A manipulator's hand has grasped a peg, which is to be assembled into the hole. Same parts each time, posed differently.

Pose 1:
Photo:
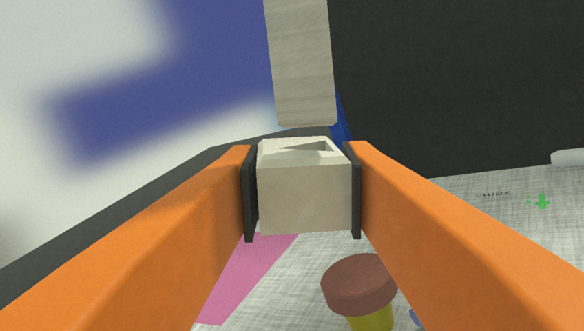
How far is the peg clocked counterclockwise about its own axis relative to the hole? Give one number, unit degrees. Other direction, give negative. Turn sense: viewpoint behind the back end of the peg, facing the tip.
0
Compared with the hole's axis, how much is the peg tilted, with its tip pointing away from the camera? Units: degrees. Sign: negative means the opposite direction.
-2
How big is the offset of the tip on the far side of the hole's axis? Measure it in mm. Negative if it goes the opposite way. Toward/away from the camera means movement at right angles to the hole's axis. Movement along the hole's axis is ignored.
-5.9
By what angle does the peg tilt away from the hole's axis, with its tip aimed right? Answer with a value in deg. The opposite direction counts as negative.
4
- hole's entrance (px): (312, 146)
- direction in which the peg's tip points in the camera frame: [0.11, 0.97, 0.20]
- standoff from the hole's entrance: 7.9 mm

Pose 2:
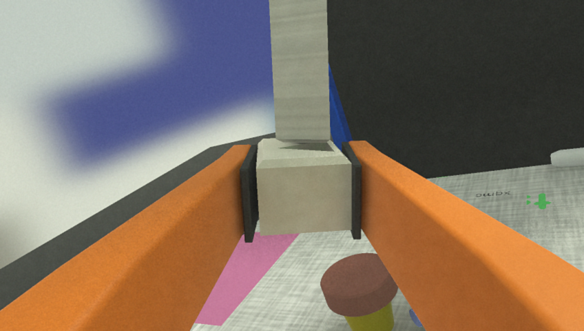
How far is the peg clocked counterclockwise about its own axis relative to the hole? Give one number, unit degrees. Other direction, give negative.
0
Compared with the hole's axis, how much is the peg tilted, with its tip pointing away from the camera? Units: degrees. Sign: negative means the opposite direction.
-4
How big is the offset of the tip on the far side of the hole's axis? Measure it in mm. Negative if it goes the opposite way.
4.5
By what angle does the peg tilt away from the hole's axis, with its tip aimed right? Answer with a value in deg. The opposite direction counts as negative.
0
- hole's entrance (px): (312, 146)
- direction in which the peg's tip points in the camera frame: [0.04, 0.99, 0.17]
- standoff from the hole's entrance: 1.0 mm

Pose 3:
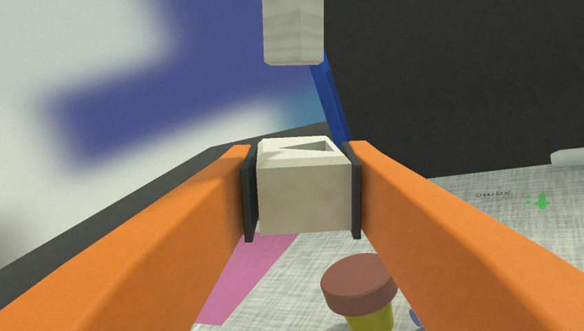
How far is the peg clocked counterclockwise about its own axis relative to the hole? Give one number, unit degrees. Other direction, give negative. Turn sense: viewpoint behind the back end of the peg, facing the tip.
-27
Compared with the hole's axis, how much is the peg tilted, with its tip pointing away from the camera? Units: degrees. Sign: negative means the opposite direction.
0
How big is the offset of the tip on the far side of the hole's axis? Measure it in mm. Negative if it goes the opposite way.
-0.3
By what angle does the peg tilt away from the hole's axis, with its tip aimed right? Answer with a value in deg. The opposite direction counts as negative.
-1
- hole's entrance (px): (312, 146)
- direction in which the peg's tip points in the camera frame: [0.02, 0.97, 0.23]
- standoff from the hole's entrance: 25.9 mm

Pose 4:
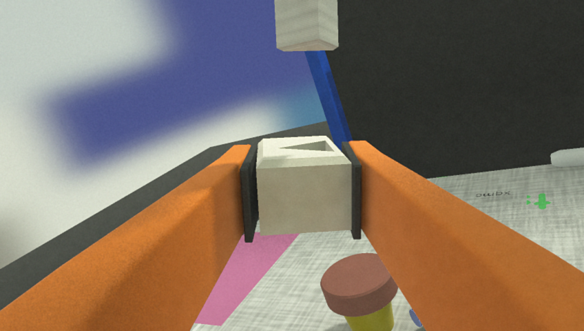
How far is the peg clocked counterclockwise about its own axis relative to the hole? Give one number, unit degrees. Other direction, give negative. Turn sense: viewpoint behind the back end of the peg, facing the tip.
-25
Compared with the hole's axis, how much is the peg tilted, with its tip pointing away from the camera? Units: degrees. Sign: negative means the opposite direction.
-5
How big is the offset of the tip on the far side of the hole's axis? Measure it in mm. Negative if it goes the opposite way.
-5.0
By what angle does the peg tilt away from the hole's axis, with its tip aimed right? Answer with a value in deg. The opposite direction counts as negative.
0
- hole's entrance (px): (312, 146)
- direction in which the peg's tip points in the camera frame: [0.04, 0.99, 0.15]
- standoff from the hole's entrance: 30.4 mm

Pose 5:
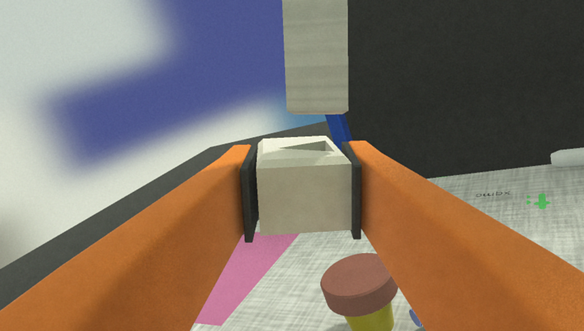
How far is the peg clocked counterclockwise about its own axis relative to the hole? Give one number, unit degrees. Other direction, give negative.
10
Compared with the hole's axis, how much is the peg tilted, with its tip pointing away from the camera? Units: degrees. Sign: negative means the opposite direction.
0
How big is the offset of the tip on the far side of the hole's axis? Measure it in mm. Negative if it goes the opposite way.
0.9
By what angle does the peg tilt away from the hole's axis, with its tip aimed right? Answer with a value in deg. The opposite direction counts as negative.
0
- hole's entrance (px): (312, 146)
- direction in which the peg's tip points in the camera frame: [0.04, 0.97, 0.23]
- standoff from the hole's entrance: 10.8 mm

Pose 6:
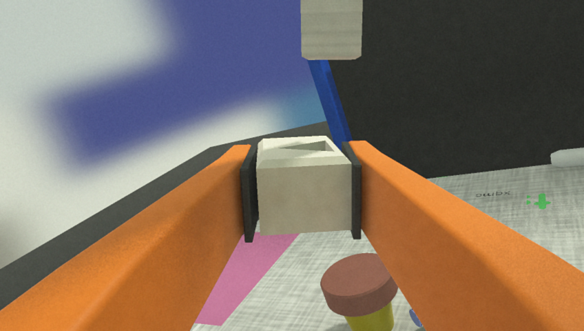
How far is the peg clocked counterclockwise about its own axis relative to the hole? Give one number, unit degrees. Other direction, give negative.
15
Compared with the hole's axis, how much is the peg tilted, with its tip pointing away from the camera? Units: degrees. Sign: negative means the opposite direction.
6
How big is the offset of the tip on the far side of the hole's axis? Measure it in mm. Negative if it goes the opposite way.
13.2
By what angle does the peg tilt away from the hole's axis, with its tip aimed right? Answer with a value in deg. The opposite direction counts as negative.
-1
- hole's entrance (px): (312, 146)
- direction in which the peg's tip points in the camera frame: [0.03, 0.94, 0.33]
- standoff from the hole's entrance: 27.6 mm

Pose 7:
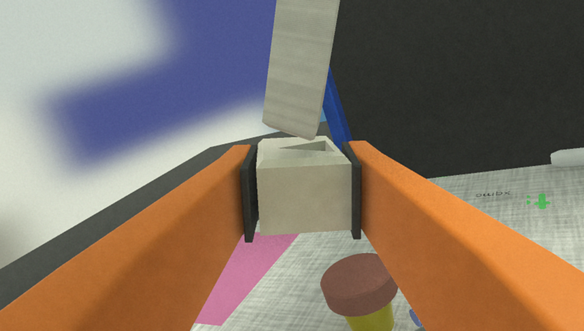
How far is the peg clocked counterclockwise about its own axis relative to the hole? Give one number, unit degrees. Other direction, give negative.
-11
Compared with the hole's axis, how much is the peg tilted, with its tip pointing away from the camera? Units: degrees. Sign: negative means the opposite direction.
5
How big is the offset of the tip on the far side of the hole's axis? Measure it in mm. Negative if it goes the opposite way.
-9.6
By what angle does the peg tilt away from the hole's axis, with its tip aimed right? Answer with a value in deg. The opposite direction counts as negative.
-10
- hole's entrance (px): (312, 146)
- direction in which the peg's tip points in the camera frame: [-0.14, 0.94, 0.32]
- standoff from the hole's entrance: 6.4 mm

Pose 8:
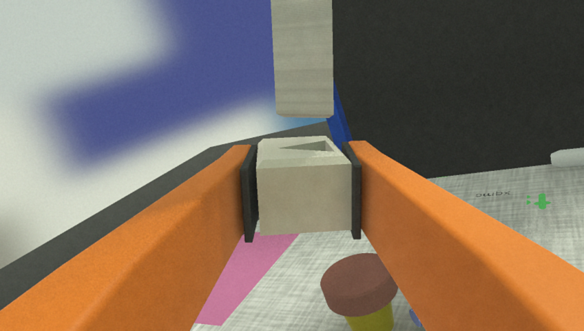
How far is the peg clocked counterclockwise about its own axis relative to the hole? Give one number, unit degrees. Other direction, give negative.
0
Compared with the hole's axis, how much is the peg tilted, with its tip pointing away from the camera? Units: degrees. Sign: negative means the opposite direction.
0
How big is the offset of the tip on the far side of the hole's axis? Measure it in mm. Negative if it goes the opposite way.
0.0
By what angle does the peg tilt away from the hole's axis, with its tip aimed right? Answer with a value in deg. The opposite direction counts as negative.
0
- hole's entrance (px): (312, 146)
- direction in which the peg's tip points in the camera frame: [0.04, 0.97, 0.23]
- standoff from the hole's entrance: 10.0 mm
